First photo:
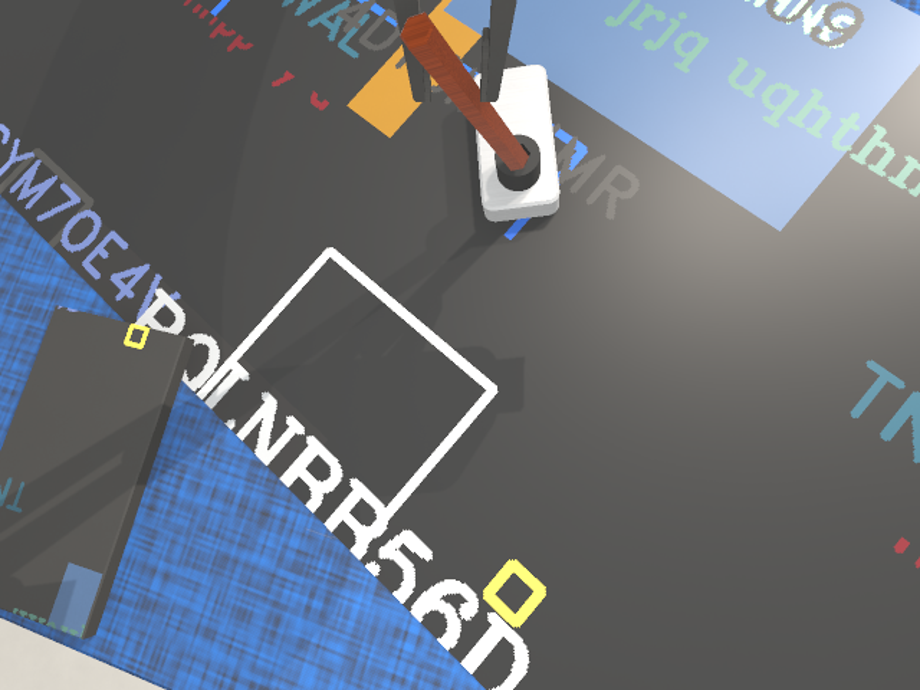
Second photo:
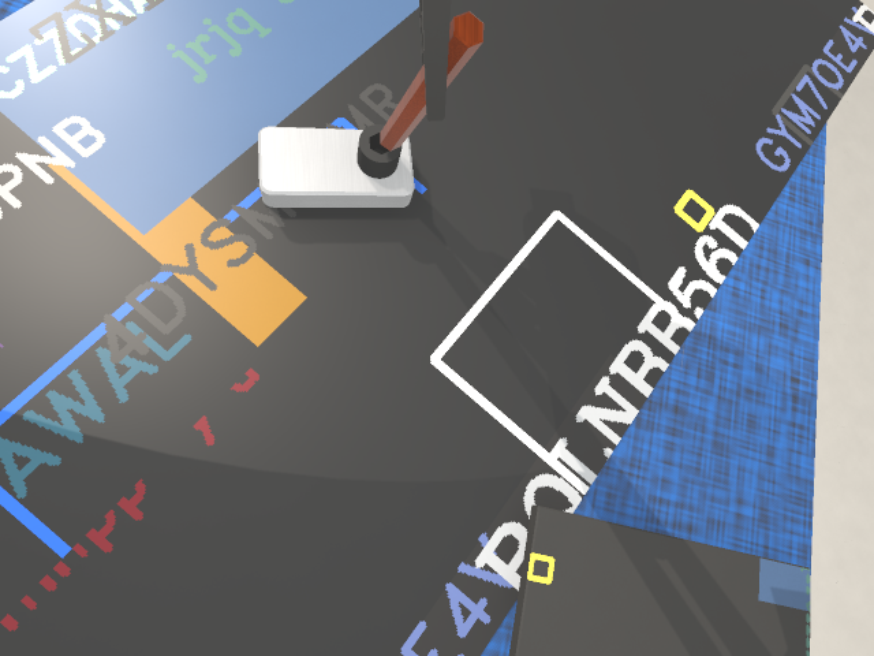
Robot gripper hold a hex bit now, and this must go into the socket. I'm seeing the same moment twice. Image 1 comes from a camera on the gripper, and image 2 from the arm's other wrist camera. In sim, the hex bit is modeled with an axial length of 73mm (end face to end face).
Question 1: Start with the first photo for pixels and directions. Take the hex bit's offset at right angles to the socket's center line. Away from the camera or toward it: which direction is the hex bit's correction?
Away from the camera.
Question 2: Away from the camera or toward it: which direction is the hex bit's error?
Toward the camera.
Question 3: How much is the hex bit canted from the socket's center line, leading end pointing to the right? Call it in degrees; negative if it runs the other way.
14
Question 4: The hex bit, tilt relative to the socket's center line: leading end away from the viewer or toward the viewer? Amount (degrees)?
Away, 6 degrees
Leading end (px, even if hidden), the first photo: [517, 159]
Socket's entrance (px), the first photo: [517, 155]
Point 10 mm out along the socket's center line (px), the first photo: [515, 138]
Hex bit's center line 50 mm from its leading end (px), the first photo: [458, 84]
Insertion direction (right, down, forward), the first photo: [0.15, 0.20, 0.97]
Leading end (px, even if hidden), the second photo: [390, 139]
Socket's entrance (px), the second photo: [380, 143]
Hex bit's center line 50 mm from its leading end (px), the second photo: [435, 75]
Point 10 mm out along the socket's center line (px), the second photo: [383, 126]
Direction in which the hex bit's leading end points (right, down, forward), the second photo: [-0.32, 0.01, 0.95]
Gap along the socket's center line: 2.5 mm
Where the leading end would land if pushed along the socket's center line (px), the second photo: [389, 144]
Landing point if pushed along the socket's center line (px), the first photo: [517, 163]
